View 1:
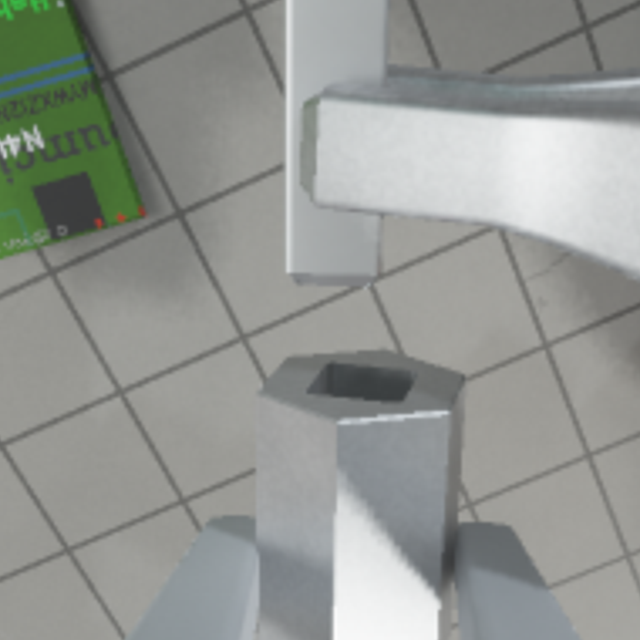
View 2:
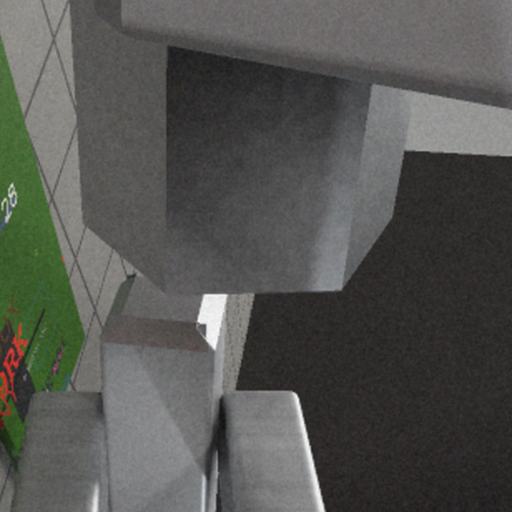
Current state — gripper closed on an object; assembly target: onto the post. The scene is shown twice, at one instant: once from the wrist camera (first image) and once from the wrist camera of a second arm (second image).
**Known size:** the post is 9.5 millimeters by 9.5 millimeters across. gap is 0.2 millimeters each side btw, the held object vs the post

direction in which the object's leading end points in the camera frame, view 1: [0.03, -0.90, -0.43]
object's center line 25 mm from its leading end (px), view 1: (357, 598)
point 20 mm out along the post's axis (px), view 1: (331, 457)
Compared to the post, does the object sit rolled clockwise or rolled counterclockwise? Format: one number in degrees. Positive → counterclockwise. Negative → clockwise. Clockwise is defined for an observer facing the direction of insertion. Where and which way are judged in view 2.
12
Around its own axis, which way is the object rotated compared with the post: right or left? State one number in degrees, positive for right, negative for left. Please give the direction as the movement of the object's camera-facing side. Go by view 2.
12
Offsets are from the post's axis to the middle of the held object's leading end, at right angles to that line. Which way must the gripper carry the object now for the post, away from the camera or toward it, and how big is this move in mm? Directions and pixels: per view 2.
Away from the camera, 4.0 mm.
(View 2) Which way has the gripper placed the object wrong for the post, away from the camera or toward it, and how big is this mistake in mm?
Toward the camera, 4.0 mm.
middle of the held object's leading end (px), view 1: (363, 382)
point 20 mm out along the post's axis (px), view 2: (165, 53)
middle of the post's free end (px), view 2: (165, 298)
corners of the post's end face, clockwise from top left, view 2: (128, 270), (217, 278), (205, 329), (109, 320)
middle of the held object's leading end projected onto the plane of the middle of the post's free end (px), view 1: (365, 294)
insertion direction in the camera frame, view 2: [0.02, 0.79, 0.61]
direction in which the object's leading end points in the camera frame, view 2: [0.01, 0.79, 0.61]
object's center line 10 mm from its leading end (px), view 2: (245, 87)
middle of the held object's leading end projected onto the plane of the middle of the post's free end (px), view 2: (231, 327)
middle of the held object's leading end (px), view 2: (237, 224)
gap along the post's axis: 9.1 mm
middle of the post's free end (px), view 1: (334, 277)
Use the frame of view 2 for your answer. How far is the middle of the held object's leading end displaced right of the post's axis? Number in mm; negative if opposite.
5.4
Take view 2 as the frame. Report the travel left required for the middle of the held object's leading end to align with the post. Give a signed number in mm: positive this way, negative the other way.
5.4
